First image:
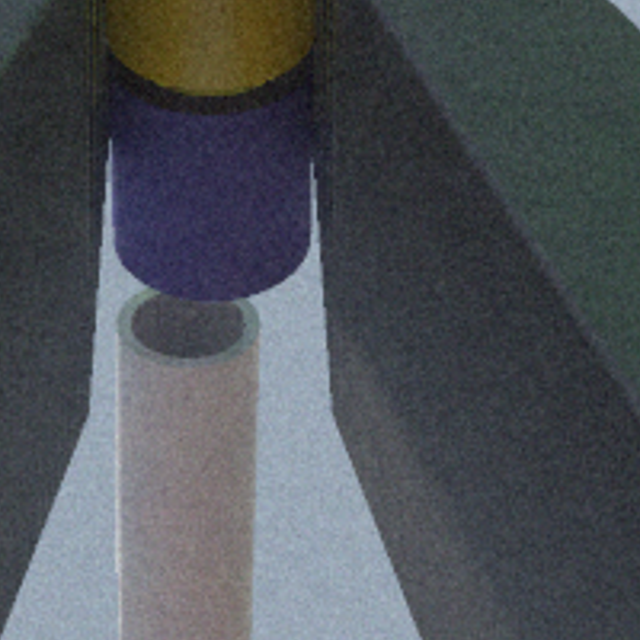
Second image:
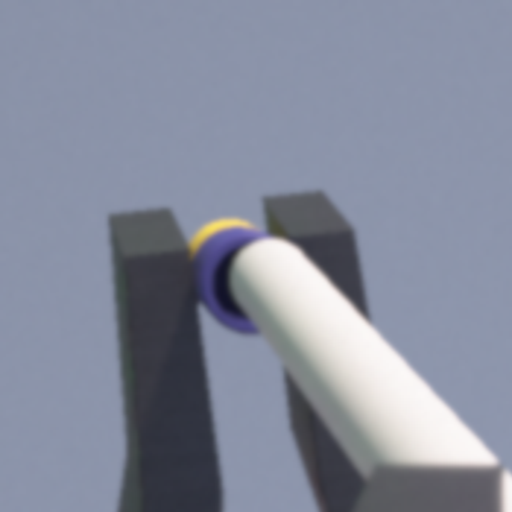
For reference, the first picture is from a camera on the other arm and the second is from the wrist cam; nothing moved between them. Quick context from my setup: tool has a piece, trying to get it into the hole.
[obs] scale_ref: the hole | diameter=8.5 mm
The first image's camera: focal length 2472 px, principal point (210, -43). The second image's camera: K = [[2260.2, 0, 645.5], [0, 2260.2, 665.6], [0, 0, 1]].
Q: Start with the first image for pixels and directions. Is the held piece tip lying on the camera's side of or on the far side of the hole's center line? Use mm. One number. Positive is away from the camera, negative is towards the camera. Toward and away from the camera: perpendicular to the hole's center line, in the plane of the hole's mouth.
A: 1.0
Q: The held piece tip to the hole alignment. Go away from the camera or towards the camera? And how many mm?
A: Towards, 1.0 mm
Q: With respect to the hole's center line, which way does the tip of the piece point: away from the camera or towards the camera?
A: Away
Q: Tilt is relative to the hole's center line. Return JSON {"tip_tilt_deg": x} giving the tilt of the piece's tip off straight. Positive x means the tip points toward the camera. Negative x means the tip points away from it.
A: {"tip_tilt_deg": -5}
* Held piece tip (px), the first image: (188, 322)
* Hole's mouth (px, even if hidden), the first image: (212, 240)
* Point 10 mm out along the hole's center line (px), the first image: (212, 374)
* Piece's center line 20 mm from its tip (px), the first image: (185, 588)
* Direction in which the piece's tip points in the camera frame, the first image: [0.01, -0.88, -0.47]
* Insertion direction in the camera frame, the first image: [-0.01, -0.83, -0.55]
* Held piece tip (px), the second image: (270, 279)
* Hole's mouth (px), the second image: (251, 284)
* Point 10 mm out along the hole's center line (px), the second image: (262, 293)
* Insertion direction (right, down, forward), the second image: [-0.27, -0.25, 0.93]
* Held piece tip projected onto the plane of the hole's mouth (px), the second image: (263, 273)
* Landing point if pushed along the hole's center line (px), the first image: (187, 229)
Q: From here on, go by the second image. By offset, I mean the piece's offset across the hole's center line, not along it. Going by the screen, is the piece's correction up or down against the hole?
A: The correction is down on the screen.
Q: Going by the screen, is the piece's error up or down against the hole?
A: The error is up on the screen.
